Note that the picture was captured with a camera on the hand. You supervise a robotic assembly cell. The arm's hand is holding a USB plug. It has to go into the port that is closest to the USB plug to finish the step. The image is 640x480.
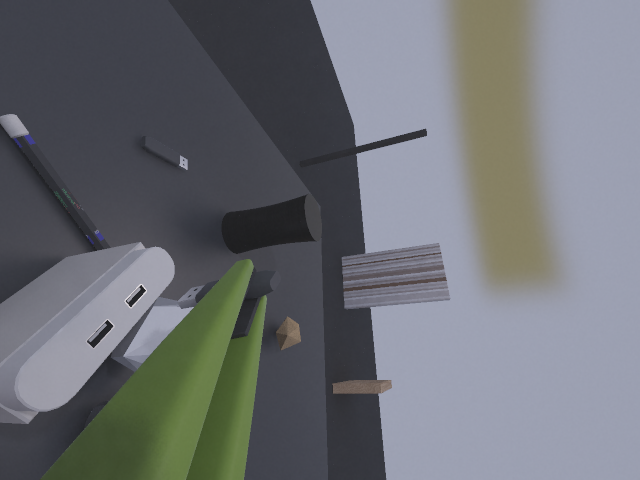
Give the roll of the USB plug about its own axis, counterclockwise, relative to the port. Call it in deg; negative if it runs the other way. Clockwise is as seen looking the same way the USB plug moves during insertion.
-8

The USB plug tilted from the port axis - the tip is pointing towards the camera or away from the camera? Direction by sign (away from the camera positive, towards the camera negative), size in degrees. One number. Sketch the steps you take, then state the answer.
Tip at (186, 298)
50 mm back along its center line: (271, 281)
If it were straight, that would be at (274, 287)
The difference has a component of 2.4 px towards the camera
At about 1.06 px/mm, that's 2.4 / 1.06 = 2.3 mm
Its back end leans asin(2.3 / 50) = 3° that way, so its tip points away from the camera
Answer: 3

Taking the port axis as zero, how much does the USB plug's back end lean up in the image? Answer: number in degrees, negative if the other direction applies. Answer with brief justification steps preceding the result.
Tip at (186, 298)
50 mm back along its center line: (271, 281)
If it were straight, that would be at (274, 287)
The difference has a component of 6.4 px up in the image
At about 2.25 px/mm, that's 6.4 / 2.25 = 2.8 mm
Its back end leans asin(2.8 / 50) = 3° that way, so its tip points down in the image
Answer: 3

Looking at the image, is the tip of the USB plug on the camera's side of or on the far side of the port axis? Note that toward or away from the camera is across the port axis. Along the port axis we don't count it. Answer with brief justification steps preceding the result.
Tip at (186, 298), port at (136, 295)
Gap along the axis ≈ 28.7 mm
Pushed straight in, it lands at (143, 303)
Its miss has a component of 6.8 px away from the camera
Scale that way ≈ 1.71 px/mm
Offset = 6.8 / 1.71 = 4.0 mm
Answer: far side

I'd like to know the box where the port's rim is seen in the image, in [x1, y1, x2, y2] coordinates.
[125, 284, 146, 307]

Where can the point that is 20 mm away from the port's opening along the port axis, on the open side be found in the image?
(165, 291)

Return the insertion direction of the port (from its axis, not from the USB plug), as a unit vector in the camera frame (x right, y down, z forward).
[-0.94, 0.16, 0.31]
